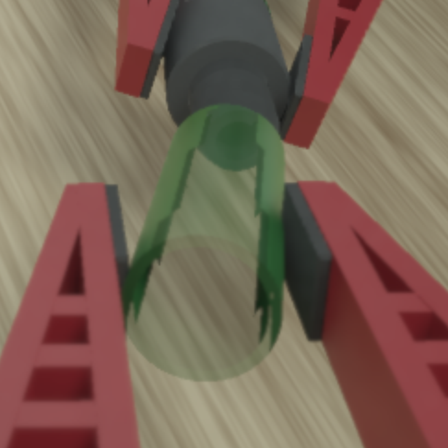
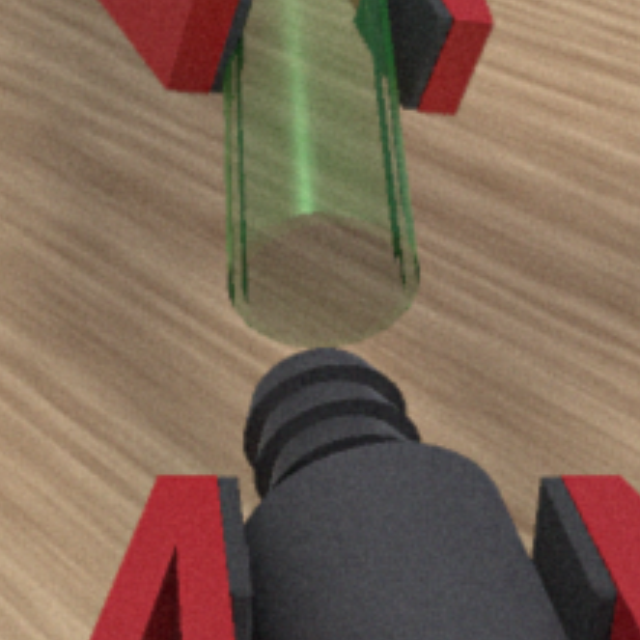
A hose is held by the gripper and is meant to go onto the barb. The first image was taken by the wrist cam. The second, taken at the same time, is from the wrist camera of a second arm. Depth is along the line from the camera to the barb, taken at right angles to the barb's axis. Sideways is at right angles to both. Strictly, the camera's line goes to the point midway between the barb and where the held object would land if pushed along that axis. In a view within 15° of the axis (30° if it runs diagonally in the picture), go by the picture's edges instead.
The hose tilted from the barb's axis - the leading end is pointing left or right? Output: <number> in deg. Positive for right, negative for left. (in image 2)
-12.3
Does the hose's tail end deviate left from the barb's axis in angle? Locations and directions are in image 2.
no
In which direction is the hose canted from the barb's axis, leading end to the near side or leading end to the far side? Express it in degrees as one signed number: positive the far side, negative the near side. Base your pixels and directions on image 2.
3.6
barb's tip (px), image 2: (313, 398)
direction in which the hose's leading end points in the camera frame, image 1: [0.21, -0.30, 0.93]
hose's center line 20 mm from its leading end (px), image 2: (313, 142)
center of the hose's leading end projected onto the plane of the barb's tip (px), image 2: (358, 371)
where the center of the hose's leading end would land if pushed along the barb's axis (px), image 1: (220, 122)
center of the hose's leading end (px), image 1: (226, 159)
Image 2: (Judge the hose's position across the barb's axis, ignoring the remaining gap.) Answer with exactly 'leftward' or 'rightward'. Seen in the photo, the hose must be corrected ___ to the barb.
leftward
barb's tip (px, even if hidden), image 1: (237, 141)
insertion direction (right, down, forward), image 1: [0.07, -0.47, 0.88]
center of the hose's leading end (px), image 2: (323, 284)
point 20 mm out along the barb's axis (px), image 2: (263, 263)
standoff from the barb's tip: 1.25 cm
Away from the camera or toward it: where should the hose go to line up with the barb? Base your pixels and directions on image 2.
Away from it
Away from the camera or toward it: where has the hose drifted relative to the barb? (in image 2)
Toward it
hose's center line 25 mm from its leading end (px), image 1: (216, 218)
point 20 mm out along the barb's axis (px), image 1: (250, 204)
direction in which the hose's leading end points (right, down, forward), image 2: [-0.02, 0.76, -0.65]
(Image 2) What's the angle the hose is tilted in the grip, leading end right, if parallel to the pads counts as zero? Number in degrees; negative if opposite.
-12.5
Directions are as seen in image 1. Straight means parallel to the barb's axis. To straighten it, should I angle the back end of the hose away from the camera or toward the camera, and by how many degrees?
Away from the camera, 11.5 degrees
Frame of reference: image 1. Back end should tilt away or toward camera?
away
